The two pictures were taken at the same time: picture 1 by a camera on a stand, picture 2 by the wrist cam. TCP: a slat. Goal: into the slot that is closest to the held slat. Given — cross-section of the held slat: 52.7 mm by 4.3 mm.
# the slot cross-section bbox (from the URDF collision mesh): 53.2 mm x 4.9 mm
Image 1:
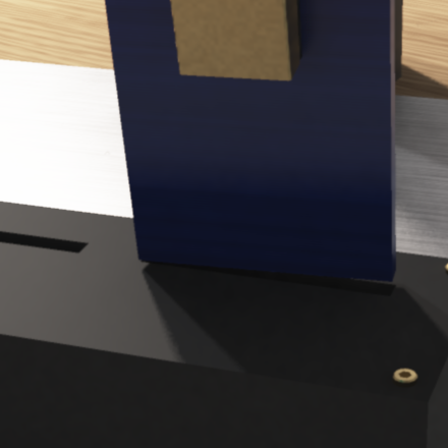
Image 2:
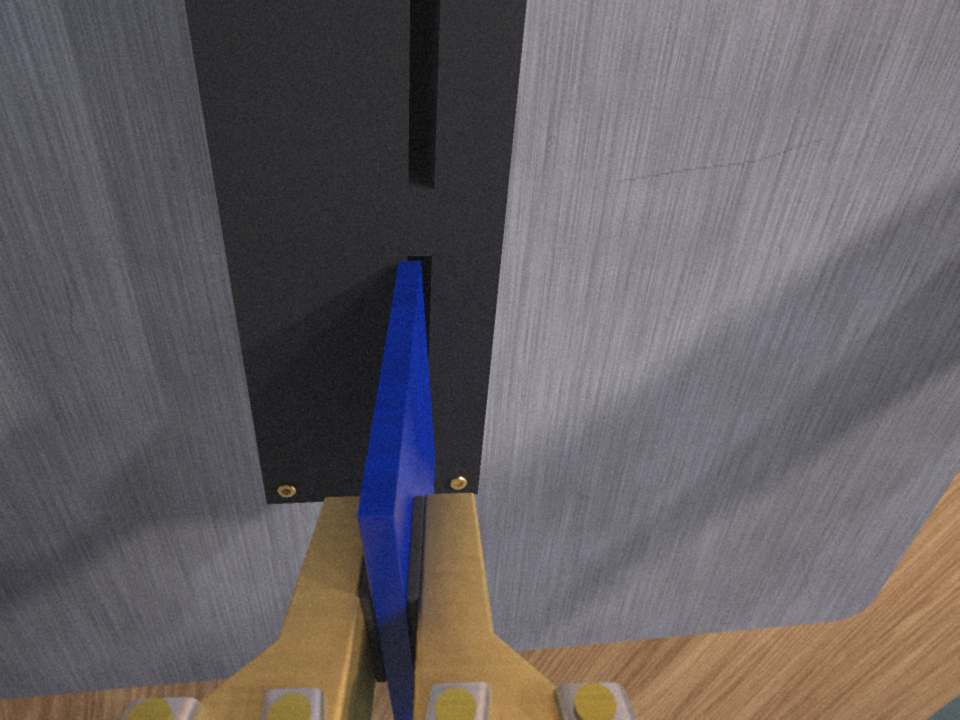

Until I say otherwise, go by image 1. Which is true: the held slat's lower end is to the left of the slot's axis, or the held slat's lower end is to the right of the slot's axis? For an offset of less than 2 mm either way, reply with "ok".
ok

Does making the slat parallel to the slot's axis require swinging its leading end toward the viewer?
Yes

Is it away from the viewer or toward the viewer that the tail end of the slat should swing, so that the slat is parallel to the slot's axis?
Away

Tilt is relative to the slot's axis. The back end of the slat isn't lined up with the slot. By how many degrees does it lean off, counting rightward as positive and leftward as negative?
-2°

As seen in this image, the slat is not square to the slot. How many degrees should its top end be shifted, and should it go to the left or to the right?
2 degrees, to the right

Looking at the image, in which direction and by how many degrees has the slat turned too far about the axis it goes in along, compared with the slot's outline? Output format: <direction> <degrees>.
counterclockwise 5

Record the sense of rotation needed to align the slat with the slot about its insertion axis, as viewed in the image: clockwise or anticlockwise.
clockwise
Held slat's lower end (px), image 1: (265, 265)
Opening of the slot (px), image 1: (265, 273)
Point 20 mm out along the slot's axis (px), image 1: (262, 182)
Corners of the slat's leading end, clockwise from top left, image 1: (144, 249), (396, 270), (392, 282), (138, 260)
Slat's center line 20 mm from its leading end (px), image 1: (259, 179)
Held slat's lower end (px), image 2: (419, 368)
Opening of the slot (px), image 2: (417, 364)
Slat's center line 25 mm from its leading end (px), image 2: (412, 445)
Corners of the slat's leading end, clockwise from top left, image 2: (399, 260), (420, 260), (435, 455), (417, 456)
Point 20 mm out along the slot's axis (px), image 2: (422, 423)
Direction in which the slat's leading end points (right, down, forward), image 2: [-0.03, -0.57, 0.82]
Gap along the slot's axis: 0.0016 m
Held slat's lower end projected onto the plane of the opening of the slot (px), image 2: (418, 364)
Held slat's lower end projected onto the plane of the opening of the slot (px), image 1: (265, 272)

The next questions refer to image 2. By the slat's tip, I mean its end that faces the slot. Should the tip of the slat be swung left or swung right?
It should be swung left.
